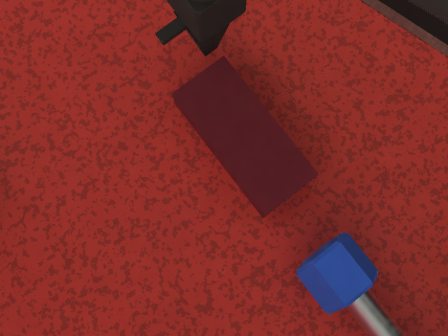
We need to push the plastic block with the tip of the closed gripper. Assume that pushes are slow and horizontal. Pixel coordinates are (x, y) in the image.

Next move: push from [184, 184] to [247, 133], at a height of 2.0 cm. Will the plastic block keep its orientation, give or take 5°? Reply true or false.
true

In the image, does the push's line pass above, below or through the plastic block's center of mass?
Through it

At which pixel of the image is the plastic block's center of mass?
[243, 137]

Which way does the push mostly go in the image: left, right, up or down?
right
